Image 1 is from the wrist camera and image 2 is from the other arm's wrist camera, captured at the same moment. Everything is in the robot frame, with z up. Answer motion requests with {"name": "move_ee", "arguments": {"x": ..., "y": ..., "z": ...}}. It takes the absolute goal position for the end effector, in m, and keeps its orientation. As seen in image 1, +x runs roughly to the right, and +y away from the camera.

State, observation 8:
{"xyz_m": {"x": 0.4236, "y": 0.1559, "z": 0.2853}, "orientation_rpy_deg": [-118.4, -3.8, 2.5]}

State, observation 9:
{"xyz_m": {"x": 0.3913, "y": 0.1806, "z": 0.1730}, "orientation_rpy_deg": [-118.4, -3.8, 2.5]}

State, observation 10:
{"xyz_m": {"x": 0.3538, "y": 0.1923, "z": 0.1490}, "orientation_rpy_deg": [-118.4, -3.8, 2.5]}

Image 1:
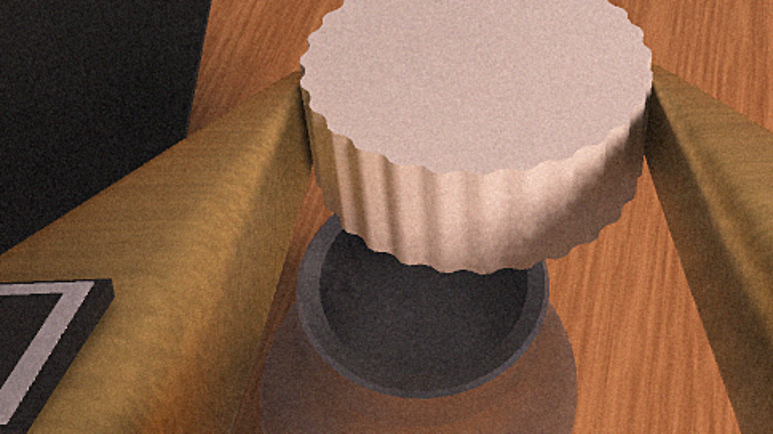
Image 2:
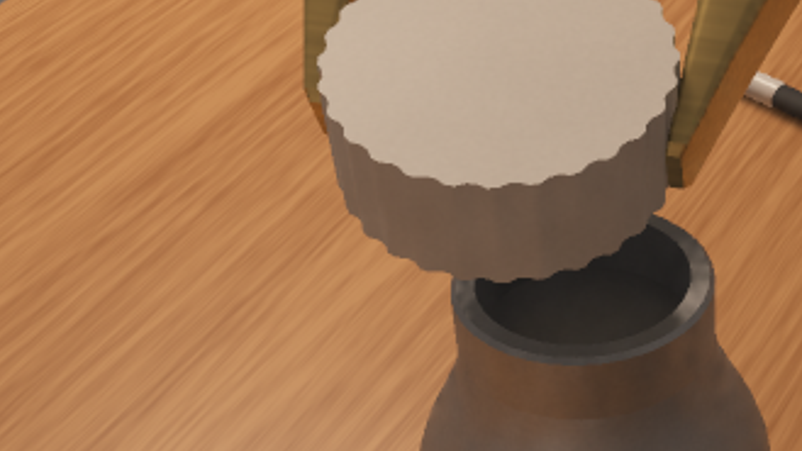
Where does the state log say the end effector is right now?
{"x": 0.3538, "y": 0.1923, "z": 0.1490}
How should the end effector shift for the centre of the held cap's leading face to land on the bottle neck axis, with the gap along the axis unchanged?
{"name": "move_ee", "arguments": {"x": 0.3473, "y": 0.1864, "z": 0.1490}}
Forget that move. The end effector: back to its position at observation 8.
{"name": "move_ee", "arguments": {"x": 0.4236, "y": 0.1559, "z": 0.2853}}
